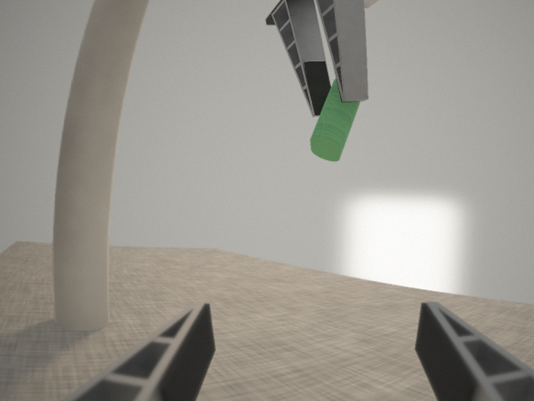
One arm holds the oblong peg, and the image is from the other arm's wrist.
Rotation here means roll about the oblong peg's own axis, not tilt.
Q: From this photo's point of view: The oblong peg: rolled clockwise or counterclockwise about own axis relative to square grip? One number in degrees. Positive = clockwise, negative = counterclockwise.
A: -30.9
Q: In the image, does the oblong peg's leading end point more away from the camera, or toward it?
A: Toward
